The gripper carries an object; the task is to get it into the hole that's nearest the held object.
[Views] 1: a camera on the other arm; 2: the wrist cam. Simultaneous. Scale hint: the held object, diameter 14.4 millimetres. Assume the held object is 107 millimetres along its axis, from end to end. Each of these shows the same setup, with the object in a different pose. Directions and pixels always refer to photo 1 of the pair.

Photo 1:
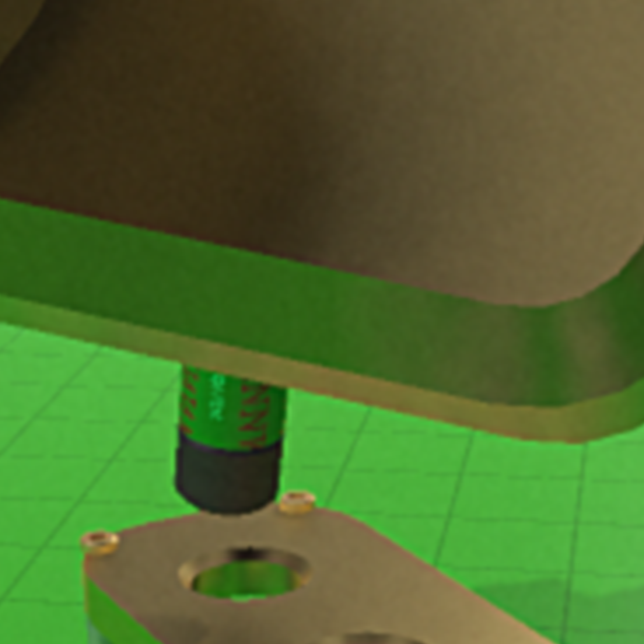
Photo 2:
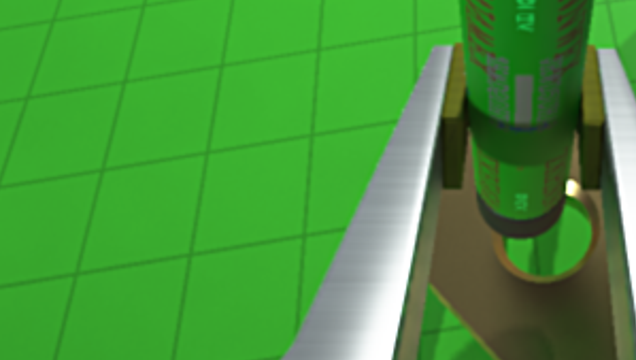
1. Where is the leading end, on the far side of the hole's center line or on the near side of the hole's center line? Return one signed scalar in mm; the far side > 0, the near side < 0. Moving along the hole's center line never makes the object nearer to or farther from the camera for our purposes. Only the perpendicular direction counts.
0.9

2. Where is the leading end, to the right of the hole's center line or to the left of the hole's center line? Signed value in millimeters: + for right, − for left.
-2.4

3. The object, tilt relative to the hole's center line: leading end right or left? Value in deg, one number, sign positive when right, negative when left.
-6

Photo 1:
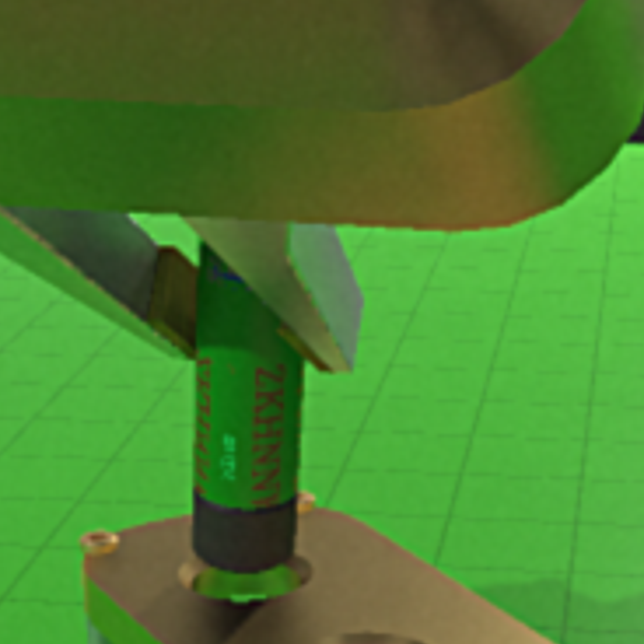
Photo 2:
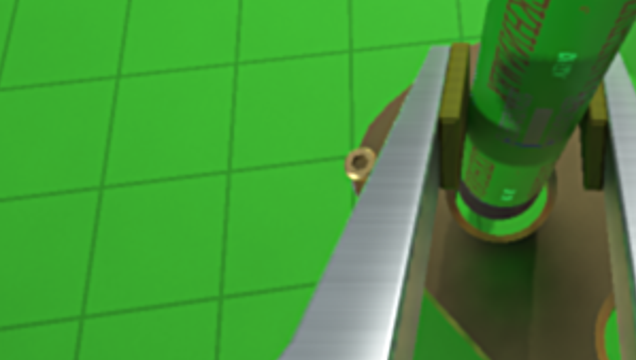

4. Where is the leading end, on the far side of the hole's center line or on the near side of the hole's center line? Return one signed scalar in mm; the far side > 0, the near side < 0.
0.5

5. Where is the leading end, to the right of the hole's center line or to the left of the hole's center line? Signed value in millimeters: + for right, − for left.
-0.3

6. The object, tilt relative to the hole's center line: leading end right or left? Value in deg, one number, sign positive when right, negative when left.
-3

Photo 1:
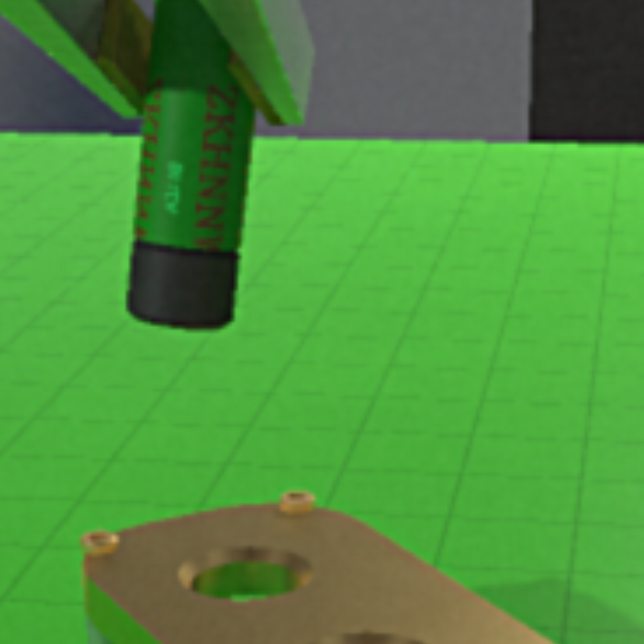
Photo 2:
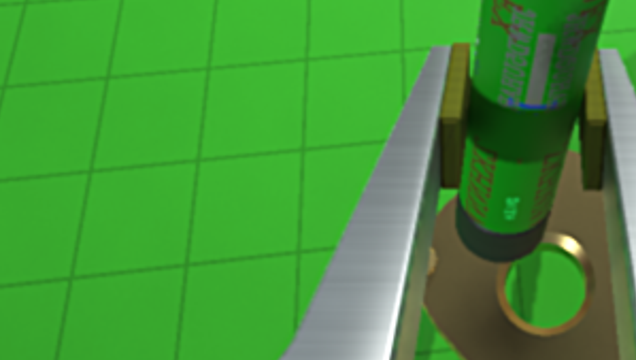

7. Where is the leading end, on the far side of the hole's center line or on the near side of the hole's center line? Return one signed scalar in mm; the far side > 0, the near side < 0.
2.7

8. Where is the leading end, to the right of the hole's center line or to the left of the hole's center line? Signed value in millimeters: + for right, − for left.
-7.7

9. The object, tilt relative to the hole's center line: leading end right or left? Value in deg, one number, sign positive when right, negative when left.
-8

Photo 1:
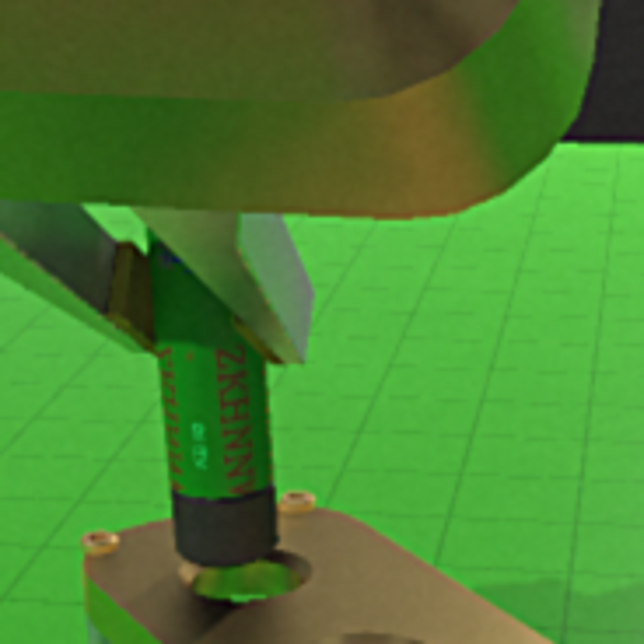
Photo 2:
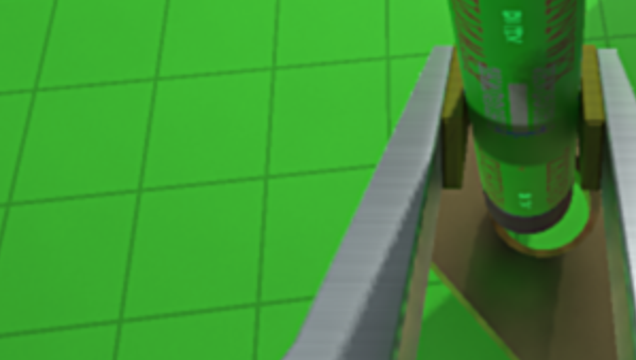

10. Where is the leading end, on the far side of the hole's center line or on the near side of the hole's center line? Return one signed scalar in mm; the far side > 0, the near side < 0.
1.0

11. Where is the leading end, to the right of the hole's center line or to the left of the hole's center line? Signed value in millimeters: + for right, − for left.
-2.4

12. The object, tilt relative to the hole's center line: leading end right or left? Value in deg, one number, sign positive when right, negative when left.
2

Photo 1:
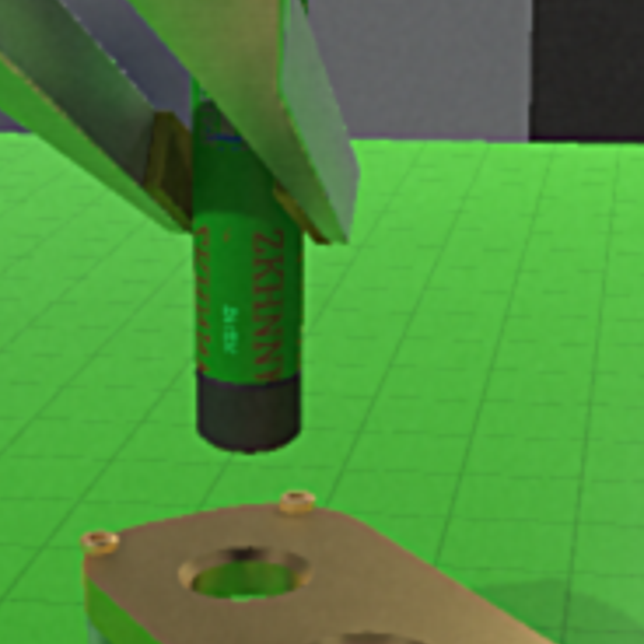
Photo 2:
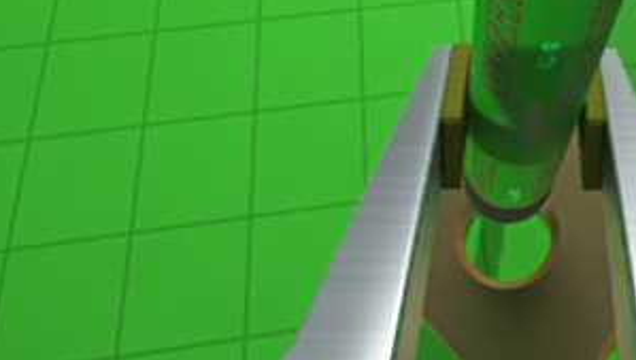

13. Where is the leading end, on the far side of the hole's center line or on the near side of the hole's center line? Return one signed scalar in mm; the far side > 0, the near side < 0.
2.6

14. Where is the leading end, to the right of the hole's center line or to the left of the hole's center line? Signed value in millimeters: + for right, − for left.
1.1

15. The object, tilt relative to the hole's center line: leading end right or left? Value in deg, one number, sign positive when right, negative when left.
-2
